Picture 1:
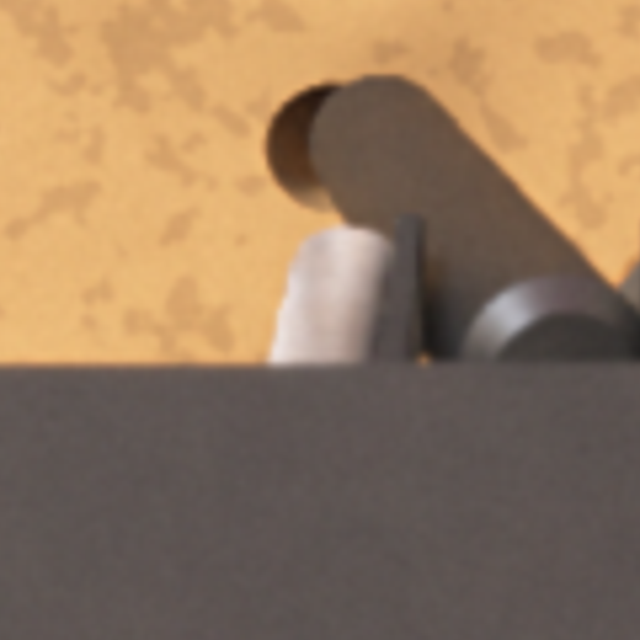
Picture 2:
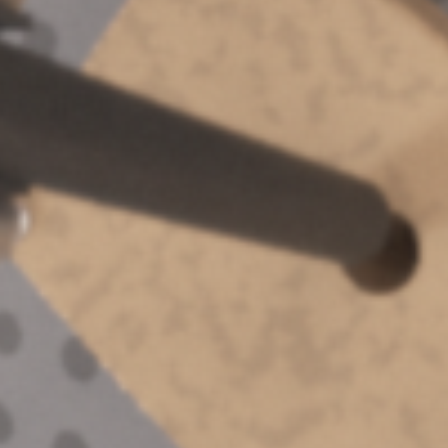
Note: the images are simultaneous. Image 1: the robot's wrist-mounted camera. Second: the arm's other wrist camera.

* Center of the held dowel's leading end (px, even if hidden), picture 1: (377, 139)
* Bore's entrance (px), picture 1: (335, 149)
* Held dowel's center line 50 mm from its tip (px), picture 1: (513, 320)
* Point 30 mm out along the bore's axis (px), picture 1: (296, 334)
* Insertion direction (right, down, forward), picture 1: [0.00, -0.24, 0.97]
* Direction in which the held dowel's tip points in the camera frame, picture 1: [-0.21, -0.05, 0.98]
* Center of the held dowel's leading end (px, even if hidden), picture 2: (358, 223)
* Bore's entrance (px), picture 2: (378, 250)
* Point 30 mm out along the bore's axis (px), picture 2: (263, 278)
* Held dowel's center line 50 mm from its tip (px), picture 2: (24, 118)
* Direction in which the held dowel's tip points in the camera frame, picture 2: [0.57, 0.28, 0.78]
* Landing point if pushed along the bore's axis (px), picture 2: (365, 222)
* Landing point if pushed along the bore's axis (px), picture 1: (379, 128)

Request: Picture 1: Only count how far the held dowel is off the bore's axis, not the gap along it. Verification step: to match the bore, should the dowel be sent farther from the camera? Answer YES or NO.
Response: YES

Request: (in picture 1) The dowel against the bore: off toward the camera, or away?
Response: toward the camera

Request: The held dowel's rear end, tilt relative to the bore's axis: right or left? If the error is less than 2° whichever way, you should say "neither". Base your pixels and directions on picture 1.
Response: Right

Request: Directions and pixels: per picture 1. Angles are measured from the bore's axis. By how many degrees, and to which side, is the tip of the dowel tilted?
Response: 9.9° to the left

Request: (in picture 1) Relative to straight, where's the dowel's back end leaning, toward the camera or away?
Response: It's leaning toward the camera.

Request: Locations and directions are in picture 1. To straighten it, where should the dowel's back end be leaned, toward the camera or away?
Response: It should be leaned away from the camera.

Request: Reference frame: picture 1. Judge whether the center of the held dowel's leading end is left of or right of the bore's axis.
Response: Right

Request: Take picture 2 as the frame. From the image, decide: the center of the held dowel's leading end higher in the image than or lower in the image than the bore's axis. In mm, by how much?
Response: Higher, 3.6 mm

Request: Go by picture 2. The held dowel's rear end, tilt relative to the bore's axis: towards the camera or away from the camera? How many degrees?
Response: Away, 8.2°

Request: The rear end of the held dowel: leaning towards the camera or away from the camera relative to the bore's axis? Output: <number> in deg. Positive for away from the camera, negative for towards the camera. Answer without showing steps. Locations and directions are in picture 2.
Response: 8.2

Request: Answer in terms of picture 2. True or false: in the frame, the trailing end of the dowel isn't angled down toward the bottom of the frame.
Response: True

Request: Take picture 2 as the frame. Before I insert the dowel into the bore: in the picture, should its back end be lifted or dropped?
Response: Dropped
